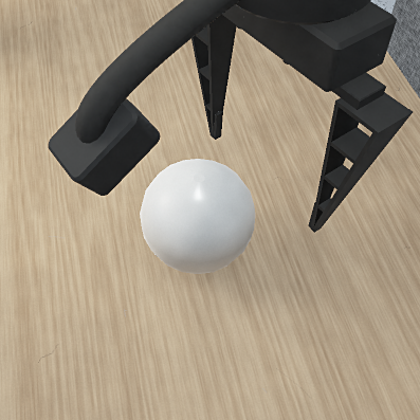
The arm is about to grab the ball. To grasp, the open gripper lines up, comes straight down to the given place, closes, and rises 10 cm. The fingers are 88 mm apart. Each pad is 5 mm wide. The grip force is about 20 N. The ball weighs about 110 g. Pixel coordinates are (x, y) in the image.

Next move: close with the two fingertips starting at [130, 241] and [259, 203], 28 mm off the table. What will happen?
It's held firmly, and lifts cleanly.
